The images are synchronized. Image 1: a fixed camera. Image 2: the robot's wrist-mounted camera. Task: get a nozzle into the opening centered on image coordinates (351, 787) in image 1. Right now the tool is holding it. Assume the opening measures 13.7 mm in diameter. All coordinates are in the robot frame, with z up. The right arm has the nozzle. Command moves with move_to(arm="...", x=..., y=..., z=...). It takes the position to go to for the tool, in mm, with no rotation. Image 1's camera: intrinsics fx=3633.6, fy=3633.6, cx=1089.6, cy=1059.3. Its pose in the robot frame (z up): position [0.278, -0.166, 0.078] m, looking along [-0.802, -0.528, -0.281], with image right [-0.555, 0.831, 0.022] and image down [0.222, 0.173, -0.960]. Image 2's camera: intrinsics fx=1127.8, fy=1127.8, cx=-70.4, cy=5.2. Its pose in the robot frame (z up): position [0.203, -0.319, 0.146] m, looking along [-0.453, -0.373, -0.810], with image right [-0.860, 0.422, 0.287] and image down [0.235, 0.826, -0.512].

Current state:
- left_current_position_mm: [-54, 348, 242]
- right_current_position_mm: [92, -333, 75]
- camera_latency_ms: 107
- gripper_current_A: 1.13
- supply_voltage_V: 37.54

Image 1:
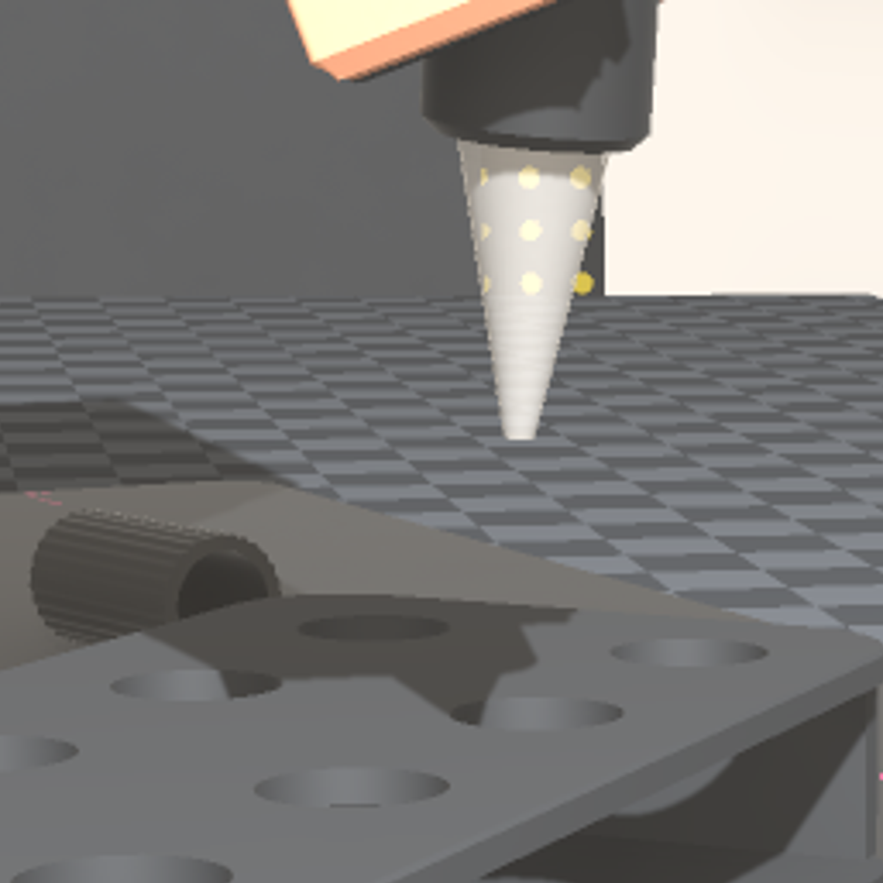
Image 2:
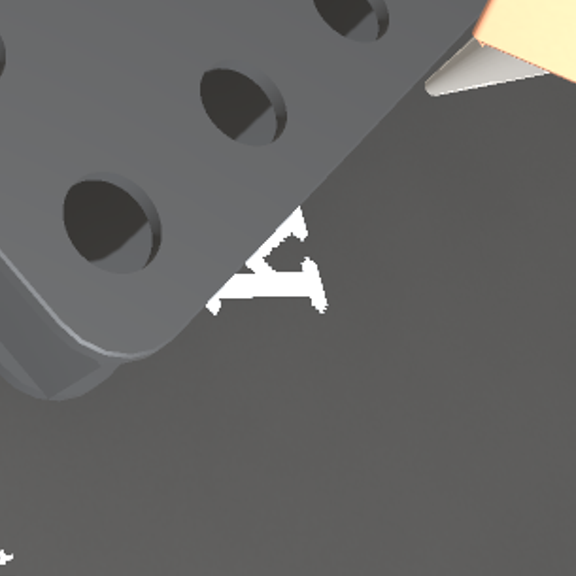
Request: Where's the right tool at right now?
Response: [92, -333, 75]
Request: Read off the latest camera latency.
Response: 107 ms
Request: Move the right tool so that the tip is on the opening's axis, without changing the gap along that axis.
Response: move_to(arm="right", x=96, y=-345, z=75)
